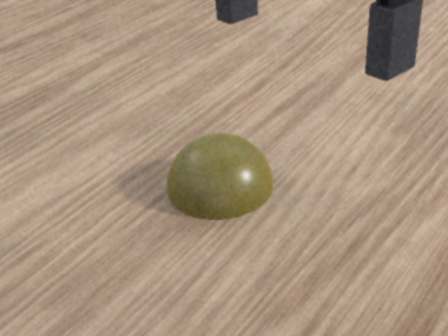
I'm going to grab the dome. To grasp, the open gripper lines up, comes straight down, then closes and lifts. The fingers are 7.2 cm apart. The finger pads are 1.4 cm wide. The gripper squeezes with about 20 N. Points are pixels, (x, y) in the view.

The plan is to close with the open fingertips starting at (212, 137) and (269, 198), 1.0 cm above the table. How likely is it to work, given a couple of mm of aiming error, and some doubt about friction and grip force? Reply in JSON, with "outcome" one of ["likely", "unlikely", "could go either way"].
{"outcome": "likely"}
